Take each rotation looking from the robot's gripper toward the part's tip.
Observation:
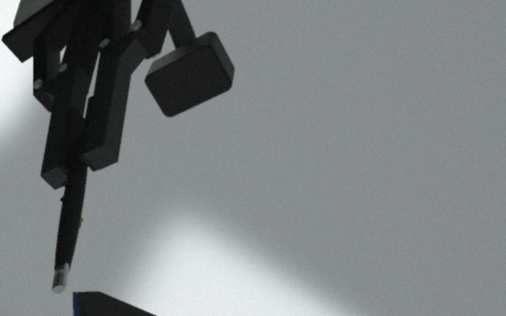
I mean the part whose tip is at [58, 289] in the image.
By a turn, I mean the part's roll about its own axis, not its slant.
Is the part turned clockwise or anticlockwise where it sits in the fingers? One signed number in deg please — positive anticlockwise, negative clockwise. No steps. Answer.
-18.4
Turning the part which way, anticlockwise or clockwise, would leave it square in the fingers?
Anticlockwise
